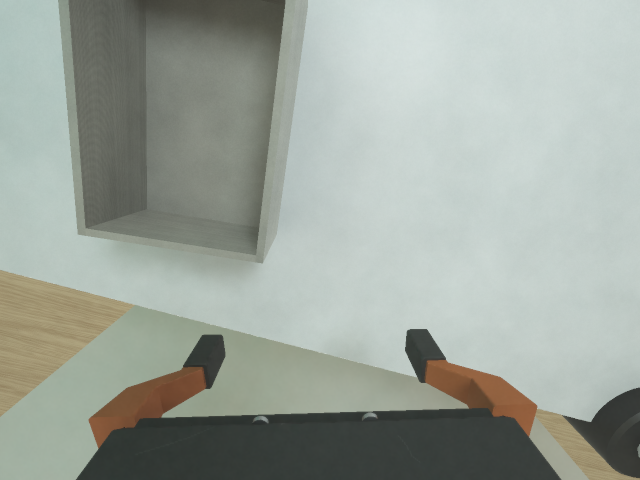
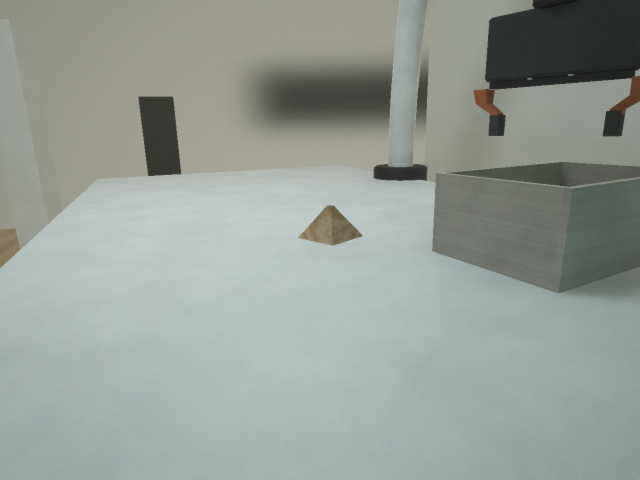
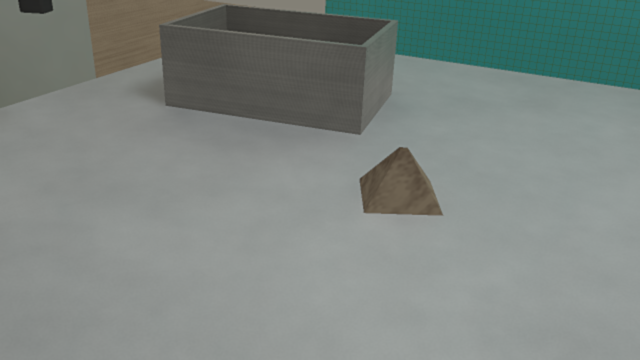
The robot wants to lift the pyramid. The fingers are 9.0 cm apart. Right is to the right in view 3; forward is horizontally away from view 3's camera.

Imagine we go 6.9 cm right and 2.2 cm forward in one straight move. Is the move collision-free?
Yes
